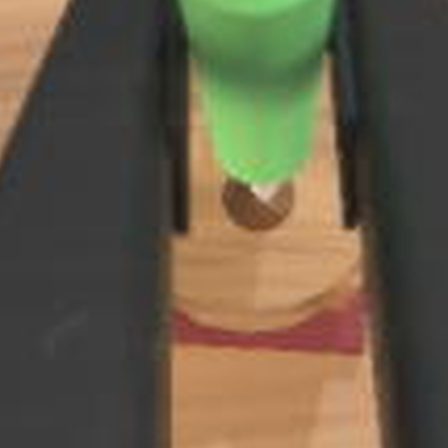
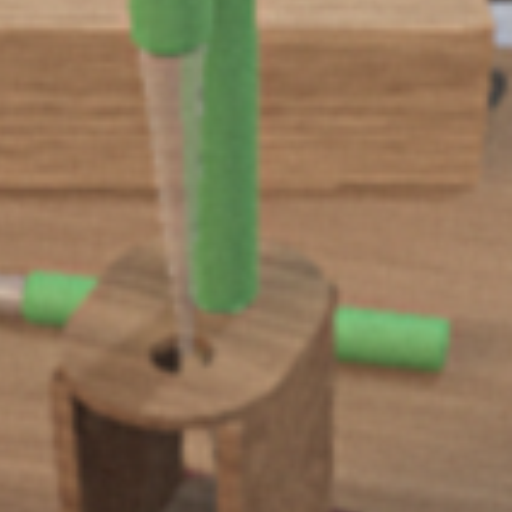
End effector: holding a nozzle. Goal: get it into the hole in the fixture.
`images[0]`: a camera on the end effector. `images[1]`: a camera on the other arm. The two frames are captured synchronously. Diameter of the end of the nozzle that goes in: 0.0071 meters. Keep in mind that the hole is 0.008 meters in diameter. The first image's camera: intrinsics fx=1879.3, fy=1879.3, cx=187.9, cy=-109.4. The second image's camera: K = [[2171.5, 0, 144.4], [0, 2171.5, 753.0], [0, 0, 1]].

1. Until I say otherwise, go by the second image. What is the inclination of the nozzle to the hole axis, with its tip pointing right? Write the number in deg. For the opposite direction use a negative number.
1
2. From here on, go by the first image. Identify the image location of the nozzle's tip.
(265, 195)
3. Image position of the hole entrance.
(258, 195)
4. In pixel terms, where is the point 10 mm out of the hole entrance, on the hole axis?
(258, 183)
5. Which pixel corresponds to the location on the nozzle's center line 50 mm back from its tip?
(262, 122)
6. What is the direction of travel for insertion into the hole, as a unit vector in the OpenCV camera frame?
[0.03, 0.28, 0.96]
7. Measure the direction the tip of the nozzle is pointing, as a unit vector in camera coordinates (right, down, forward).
[0.04, 0.28, 0.96]
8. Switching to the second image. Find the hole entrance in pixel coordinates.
(181, 354)
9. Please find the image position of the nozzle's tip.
(186, 354)
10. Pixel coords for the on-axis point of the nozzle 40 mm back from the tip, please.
(172, 59)
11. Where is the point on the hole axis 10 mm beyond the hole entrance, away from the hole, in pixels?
(178, 286)
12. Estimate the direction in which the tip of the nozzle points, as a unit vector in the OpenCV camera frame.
[0.05, 0.67, 0.74]
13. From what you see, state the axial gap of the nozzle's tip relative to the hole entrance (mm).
0 mm
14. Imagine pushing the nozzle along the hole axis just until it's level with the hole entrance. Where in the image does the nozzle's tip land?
(186, 355)
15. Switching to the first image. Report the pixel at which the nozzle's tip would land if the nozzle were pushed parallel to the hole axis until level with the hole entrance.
(265, 195)
